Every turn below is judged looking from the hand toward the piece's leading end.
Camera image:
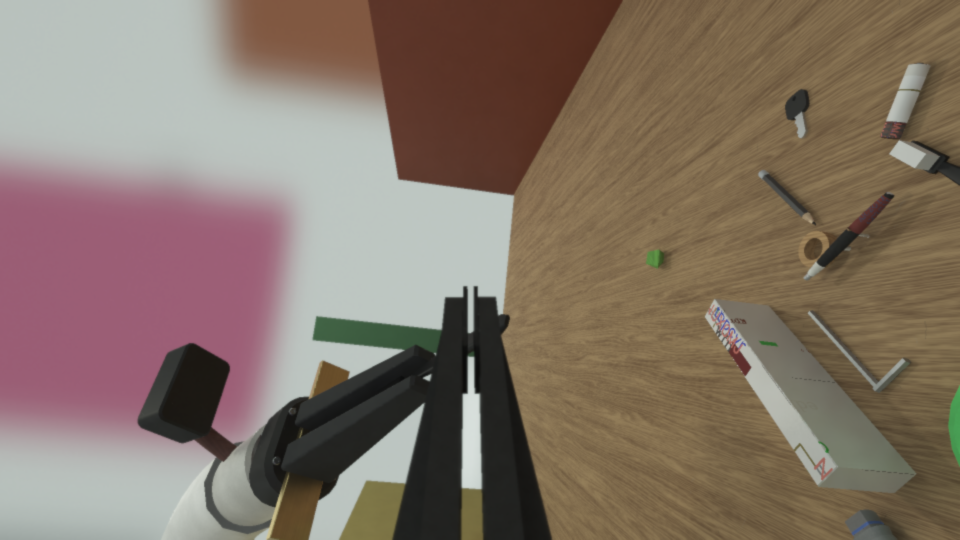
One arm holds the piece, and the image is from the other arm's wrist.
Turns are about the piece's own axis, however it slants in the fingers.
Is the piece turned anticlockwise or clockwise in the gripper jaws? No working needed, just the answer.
anticlockwise

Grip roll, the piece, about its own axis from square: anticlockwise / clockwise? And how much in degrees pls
anticlockwise, 15°
